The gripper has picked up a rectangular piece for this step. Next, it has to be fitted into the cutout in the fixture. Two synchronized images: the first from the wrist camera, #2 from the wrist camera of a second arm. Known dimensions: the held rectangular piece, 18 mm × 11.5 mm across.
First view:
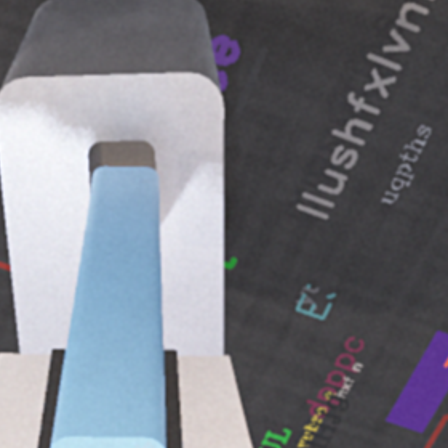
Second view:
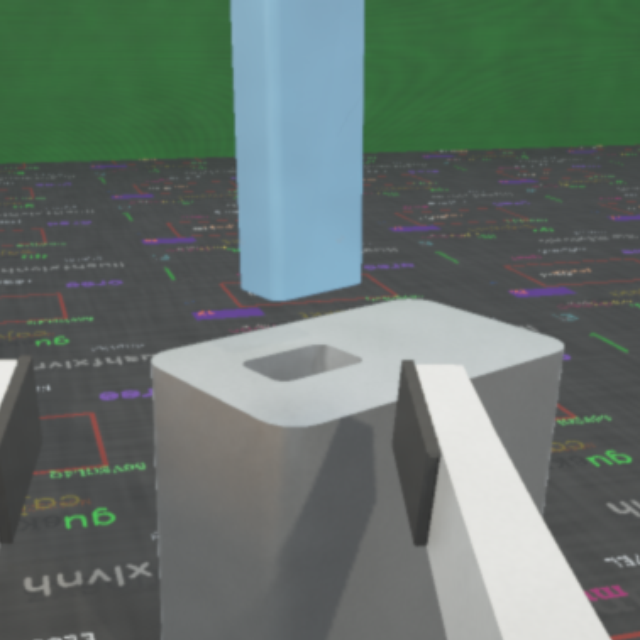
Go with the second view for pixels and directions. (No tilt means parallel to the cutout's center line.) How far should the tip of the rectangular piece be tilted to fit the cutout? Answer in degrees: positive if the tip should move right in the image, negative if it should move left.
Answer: -1.9°
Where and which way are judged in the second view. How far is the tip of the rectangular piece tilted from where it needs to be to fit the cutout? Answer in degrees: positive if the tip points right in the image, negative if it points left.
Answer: +1.9°
